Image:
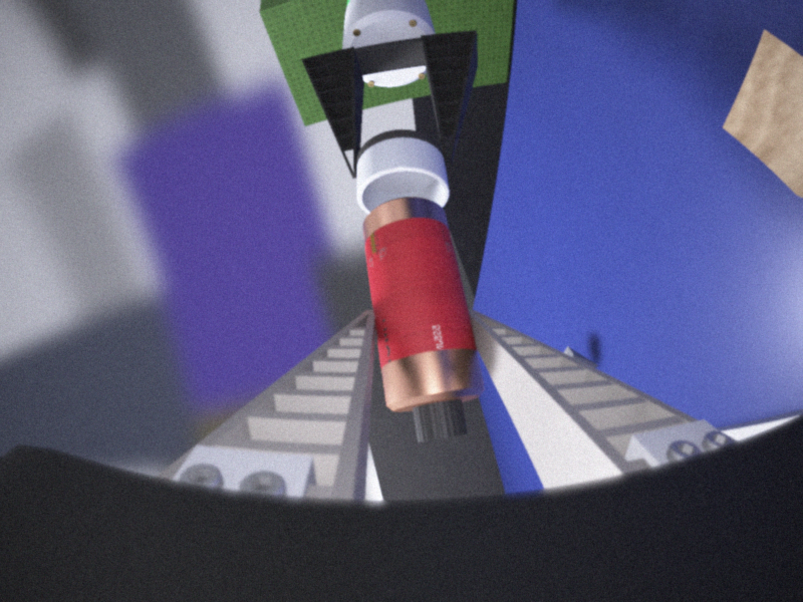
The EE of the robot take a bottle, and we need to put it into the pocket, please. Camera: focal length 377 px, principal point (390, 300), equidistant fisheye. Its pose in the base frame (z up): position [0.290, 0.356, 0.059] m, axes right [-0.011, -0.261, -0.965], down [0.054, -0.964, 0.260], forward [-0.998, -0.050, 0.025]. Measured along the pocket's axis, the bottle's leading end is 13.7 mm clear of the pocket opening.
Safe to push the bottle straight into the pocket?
Not yet. Tilt the bottle's back end 6° to the left, pivoting on its leading end. Move the bottle 3.8 mm away from the viewer. Then guide it straight in.
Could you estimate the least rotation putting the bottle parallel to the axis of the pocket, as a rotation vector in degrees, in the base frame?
[-5, -2, 0]
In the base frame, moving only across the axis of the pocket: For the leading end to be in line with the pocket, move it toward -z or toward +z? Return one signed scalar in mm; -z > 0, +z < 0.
0.5
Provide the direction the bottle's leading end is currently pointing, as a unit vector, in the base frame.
[-0.41, 0.91, -0.09]
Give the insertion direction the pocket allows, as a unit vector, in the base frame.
[-0.41, 0.89, -0.19]
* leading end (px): (403, 218)
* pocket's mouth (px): (403, 197)
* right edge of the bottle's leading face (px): (439, 213)
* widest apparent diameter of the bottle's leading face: 73 px
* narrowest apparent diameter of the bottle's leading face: 40 px
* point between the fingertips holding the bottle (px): (420, 317)
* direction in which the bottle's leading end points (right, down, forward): [-0.14, -0.92, 0.36]
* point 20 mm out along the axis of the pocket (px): (406, 236)
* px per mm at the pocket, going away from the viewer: 1.3
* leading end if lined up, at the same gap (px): (405, 223)
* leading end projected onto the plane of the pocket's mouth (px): (401, 192)
